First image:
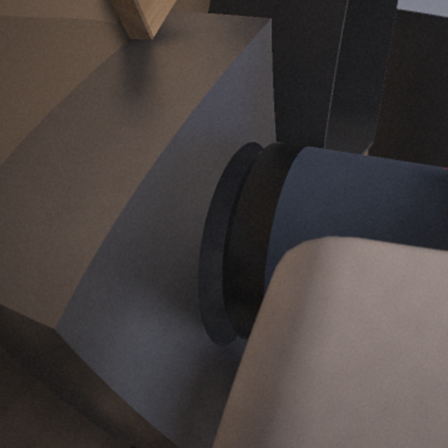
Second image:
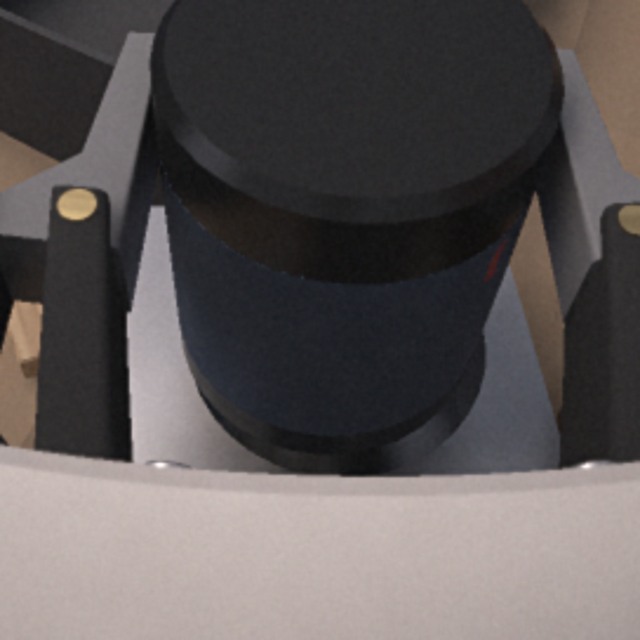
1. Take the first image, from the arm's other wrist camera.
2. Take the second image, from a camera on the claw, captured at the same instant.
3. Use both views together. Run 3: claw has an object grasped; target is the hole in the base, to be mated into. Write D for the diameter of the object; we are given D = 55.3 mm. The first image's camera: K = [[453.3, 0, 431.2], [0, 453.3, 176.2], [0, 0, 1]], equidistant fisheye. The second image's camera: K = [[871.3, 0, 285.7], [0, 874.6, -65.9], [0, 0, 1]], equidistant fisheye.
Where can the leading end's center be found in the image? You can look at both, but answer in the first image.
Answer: x=257, y=240

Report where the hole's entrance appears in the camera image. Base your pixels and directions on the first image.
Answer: x=241, y=244

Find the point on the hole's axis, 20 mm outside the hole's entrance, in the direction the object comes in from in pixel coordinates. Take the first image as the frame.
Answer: x=309, y=257

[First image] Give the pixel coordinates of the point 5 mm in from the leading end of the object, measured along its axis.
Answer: x=274, y=243

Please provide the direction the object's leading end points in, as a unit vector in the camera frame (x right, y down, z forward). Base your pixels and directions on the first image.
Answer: [-0.99, -0.15, -0.06]

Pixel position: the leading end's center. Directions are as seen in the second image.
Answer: x=327, y=327

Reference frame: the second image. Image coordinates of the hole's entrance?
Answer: x=339, y=341

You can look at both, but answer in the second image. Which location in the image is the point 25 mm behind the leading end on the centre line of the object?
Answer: x=336, y=254

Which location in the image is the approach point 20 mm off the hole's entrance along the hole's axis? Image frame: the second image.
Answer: x=347, y=288

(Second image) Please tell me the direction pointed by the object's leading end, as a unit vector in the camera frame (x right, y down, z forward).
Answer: [-0.03, 0.82, 0.57]

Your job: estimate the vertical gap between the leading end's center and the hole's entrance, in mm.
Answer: 5.1

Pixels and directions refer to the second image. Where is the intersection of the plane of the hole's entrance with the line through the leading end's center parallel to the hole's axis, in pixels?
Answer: x=325, y=339

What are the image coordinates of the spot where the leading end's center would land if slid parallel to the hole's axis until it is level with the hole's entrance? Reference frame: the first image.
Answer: x=240, y=237

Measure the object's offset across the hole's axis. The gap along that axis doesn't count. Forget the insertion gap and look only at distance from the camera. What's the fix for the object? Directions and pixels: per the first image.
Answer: Move it away from the camera.
